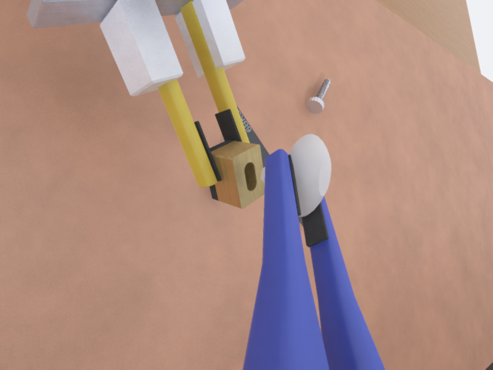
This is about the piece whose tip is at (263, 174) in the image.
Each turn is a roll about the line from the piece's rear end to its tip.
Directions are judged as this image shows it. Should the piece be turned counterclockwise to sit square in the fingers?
No
